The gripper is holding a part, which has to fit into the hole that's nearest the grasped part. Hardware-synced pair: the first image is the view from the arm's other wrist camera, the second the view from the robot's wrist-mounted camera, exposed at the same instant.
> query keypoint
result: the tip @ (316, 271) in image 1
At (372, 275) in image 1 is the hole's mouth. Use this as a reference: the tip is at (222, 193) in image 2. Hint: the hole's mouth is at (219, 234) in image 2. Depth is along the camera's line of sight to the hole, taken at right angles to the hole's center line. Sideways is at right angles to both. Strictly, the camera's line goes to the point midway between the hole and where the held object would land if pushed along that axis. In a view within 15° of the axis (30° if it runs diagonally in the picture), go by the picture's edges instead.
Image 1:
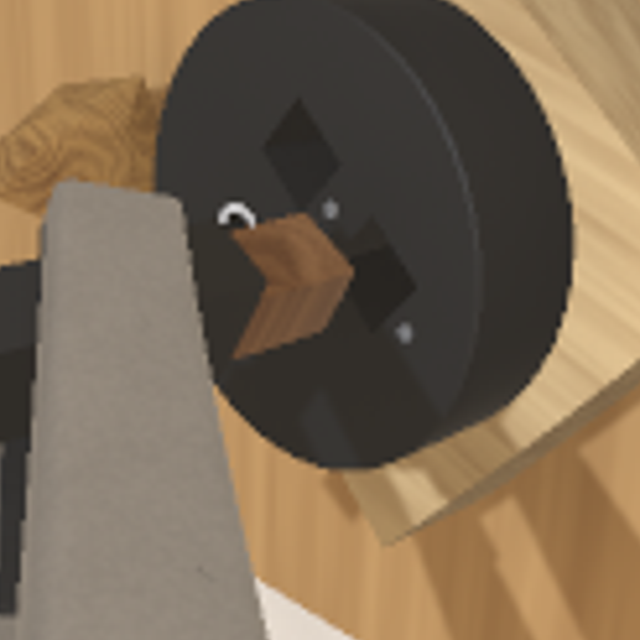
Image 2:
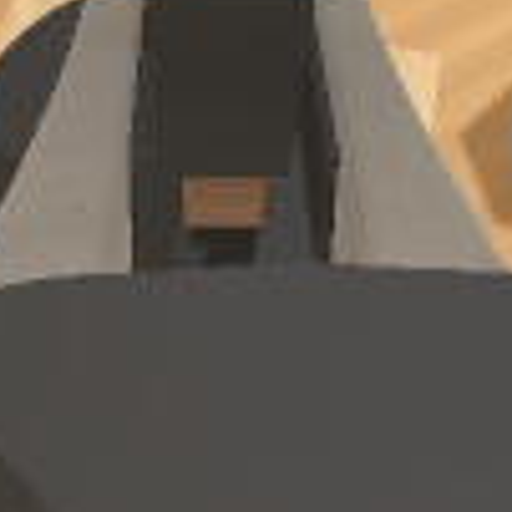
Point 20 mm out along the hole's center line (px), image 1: (238, 316)
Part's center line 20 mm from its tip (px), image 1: (173, 311)
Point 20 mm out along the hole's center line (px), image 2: (222, 163)
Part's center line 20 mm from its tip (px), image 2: (225, 115)
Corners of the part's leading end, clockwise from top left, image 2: (186, 161), (257, 162), (258, 225), (186, 225)
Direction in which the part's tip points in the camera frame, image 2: [-0.01, 0.58, 0.81]
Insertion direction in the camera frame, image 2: [-0.01, 0.58, 0.81]
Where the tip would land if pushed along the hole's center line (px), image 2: (221, 216)
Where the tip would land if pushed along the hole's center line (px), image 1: (359, 258)
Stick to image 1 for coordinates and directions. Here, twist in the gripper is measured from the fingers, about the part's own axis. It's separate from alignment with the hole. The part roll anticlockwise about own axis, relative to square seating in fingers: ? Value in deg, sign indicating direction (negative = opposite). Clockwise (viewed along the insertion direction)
0
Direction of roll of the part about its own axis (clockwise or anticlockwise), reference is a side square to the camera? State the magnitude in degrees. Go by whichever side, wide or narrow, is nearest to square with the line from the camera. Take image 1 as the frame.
35° anticlockwise
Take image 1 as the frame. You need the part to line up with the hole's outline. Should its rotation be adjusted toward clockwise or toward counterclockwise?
It should be adjusted toward clockwise.
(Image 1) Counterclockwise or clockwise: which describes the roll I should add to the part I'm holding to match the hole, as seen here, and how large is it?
Clockwise, 13°.
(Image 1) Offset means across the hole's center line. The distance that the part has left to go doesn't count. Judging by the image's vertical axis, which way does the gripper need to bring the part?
Down
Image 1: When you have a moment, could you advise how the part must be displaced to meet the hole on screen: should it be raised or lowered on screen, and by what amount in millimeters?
Lowered, 2 mm
